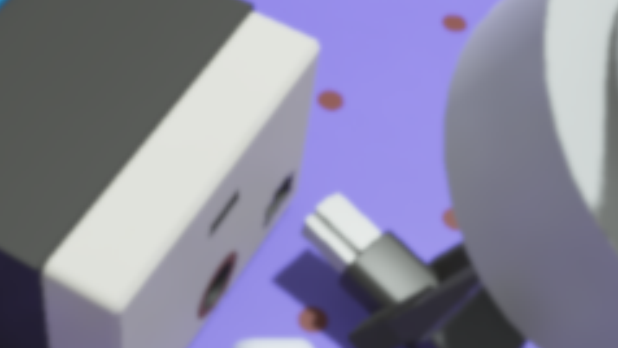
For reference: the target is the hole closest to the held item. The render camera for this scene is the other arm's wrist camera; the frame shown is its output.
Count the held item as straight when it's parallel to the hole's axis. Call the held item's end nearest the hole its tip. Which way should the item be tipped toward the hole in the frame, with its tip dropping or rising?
dropping
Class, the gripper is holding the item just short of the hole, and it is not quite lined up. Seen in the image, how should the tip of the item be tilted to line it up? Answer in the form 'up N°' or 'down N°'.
down 16°
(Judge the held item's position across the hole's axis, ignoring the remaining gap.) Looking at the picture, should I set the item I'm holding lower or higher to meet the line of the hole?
lower
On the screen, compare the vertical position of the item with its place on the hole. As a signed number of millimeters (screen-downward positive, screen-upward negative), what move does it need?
+1.4 mm
